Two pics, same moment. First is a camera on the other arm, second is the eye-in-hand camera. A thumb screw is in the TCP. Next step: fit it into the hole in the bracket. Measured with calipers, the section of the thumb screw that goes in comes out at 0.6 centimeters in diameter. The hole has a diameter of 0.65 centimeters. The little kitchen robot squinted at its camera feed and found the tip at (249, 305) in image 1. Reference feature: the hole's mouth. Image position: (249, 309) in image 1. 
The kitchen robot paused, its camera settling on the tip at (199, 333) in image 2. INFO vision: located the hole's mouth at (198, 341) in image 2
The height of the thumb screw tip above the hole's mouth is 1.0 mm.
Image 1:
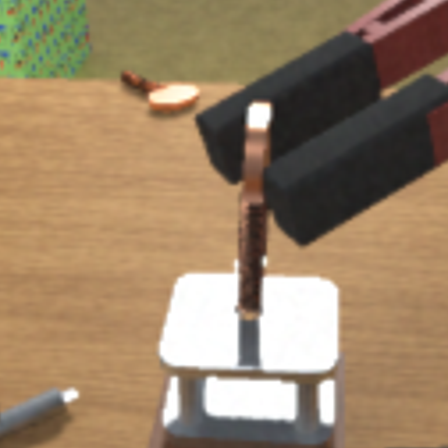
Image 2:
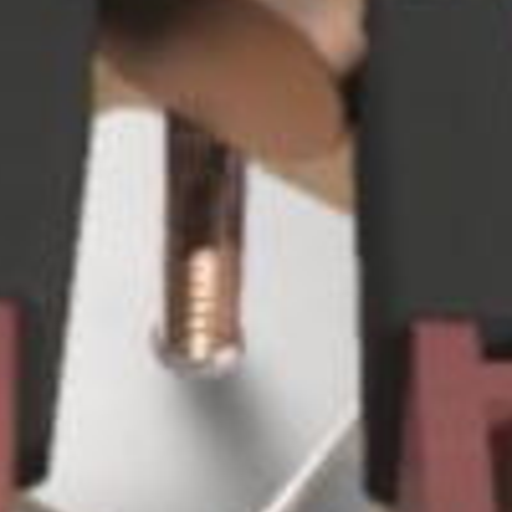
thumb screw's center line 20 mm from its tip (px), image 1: (253, 221)
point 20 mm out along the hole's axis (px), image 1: (249, 227)
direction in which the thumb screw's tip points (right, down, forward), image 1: [-0.01, 0.82, 0.57]
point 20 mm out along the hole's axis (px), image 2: (206, 167)
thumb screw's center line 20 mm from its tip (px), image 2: (205, 169)
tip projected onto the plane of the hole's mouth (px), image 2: (198, 342)
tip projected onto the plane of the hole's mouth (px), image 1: (249, 309)
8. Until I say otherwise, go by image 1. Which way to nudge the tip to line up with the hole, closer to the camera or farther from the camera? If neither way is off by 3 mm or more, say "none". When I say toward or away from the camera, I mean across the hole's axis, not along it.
none
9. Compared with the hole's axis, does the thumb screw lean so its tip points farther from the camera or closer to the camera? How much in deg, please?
1 degree closer
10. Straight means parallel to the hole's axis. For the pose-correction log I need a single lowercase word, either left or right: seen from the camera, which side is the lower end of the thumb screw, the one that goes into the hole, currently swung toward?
left
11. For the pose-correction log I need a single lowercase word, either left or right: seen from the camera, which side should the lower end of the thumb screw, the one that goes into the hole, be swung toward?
right
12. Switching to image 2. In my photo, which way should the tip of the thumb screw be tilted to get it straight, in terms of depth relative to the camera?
Toward the camera
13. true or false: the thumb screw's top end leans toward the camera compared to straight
true
